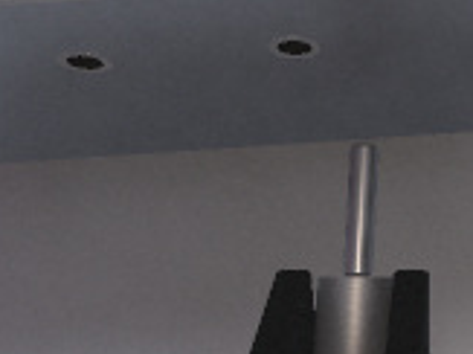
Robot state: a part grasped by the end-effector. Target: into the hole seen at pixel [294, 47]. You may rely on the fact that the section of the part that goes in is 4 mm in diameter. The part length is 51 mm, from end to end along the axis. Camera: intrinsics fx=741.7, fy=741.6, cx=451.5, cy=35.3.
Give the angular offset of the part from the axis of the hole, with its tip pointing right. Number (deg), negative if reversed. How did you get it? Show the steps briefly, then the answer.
Tip at (364, 144)
20 mm back along its center line: (357, 292)
If it were straight, that would be at (365, 291)
The difference has a component of 7.3 px left
At about 7.57 px/mm, that's 7.3 / 7.57 = 1.0 mm
Its back end leans asin(1.0 / 20) = 3° that way, so its tip points right
Answer: 3
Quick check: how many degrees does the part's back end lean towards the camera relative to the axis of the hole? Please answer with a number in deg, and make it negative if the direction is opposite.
-8
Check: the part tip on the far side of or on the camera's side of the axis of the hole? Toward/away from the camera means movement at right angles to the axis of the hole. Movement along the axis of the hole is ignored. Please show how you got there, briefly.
Tip at (364, 144), hole at (294, 47)
Gap along the axis ≈ 7.1 mm
Pushed straight in, it lands at (364, 98)
Its miss has a component of 49.7 px away from the camera
Scale that way ≈ 2.84 px/mm
Offset = 49.7 / 2.84 = 17.5 mm
Answer: Far side
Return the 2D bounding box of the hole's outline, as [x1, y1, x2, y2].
[277, 40, 312, 54]
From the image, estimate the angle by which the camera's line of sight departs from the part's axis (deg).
80°
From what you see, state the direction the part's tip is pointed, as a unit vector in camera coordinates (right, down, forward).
[0.02, -0.95, 0.31]
